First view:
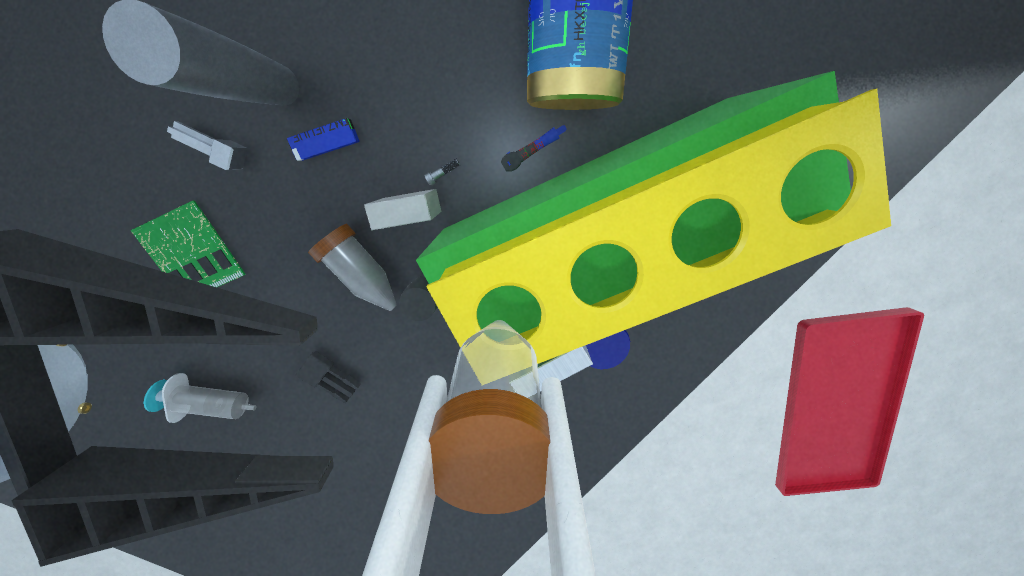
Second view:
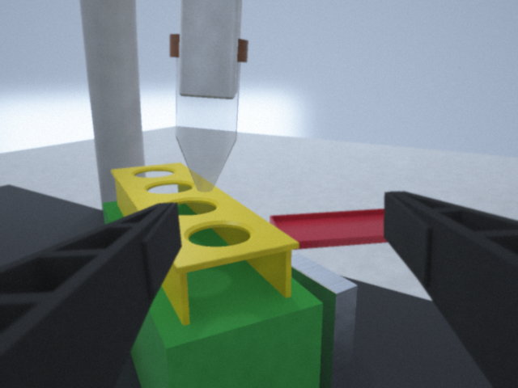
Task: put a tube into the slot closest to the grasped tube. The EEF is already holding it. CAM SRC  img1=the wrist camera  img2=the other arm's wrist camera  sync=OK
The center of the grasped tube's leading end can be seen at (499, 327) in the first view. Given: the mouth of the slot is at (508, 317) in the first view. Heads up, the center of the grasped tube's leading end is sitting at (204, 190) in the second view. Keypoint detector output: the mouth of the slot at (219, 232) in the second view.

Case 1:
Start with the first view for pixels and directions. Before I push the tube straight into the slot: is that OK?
Not yet. Tilt the tube's tail end 4.2° to the near side, pivoting on its tip. Move the tube 4 mm right and 6 mm to the far side. Then guide it straight in.
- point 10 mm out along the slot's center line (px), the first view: (508, 326)
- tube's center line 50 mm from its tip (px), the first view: (493, 413)
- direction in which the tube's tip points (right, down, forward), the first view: [0.00, -0.41, 0.91]
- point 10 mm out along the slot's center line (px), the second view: (218, 213)
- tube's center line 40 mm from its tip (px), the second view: (207, 105)
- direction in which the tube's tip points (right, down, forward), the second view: [-0.07, 0.95, 0.29]
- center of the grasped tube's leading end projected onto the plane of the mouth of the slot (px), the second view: (206, 235)
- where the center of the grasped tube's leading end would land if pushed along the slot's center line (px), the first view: (500, 305)
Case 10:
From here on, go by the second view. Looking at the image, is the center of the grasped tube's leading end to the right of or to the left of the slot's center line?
left
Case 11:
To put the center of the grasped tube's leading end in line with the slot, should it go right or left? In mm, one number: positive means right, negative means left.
6
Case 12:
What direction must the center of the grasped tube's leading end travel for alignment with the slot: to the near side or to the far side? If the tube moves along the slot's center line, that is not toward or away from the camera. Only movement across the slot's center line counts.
far side
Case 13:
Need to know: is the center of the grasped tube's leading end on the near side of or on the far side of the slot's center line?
near side
